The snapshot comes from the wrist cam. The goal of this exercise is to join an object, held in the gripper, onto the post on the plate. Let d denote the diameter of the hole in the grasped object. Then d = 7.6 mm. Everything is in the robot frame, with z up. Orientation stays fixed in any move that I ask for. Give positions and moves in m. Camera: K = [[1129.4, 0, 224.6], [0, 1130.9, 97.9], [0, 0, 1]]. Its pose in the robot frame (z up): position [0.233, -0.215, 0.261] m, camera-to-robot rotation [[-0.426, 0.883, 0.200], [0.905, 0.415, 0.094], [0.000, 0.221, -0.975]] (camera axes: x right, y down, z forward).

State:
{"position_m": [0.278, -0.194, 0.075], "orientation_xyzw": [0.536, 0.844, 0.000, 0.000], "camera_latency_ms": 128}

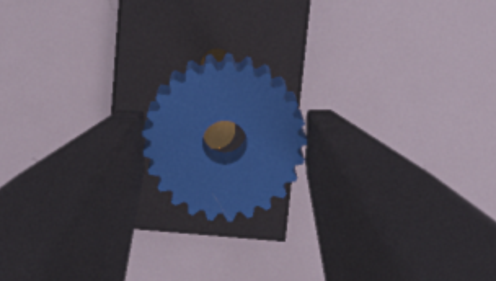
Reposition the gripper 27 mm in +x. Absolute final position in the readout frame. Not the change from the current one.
[0.305, -0.194, 0.075]
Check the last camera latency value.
128 ms
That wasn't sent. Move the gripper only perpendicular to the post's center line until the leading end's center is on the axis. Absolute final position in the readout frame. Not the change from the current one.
[0.280, -0.195, 0.075]
